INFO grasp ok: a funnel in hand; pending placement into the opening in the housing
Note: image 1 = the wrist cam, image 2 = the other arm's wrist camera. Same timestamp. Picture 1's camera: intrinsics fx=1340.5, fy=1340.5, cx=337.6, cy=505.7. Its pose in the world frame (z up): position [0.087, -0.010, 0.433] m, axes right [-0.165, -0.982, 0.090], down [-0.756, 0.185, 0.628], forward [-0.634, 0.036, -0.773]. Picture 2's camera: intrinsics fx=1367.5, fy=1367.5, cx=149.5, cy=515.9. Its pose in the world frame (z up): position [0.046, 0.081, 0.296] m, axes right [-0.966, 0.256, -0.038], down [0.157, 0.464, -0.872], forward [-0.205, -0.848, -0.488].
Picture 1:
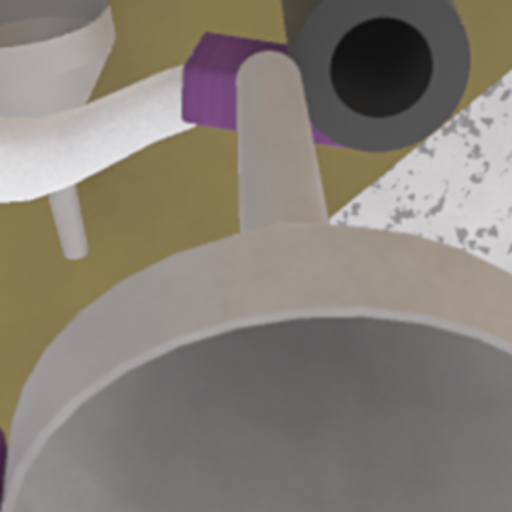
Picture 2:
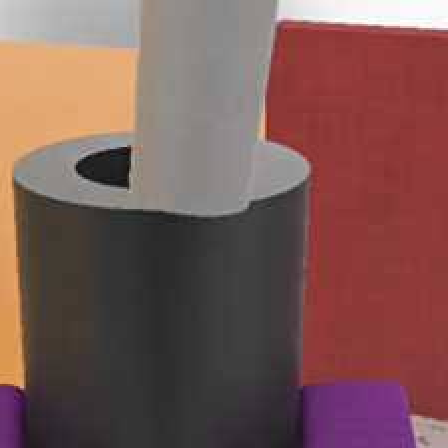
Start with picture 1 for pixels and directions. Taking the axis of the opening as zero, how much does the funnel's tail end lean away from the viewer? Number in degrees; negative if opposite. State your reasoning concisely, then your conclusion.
If it were straight, the funnel would be seen about 23° from end-on
It's seen about 29° from end-on
Its tail end leans 29 - 23 = 6° away from the viewer, so its tip points toward the viewer
Answer: 6
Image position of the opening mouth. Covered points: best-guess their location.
[381, 68]
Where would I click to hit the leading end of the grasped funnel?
[268, 81]
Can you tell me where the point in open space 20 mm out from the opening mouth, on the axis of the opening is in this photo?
[400, 138]
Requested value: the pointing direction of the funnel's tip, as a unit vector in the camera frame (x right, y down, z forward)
[-0.09, -0.72, 0.69]
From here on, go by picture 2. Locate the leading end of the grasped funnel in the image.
[188, 197]
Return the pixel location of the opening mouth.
[160, 165]
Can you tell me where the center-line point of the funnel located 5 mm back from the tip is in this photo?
[196, 122]
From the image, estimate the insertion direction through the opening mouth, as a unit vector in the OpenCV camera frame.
[0.01, 0.87, 0.49]
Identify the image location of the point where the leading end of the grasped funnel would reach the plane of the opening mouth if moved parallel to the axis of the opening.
[188, 222]
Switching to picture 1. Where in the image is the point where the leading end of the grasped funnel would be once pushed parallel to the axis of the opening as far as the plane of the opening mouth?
[268, 76]
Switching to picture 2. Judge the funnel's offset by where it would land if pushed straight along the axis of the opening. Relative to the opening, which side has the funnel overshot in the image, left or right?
Right
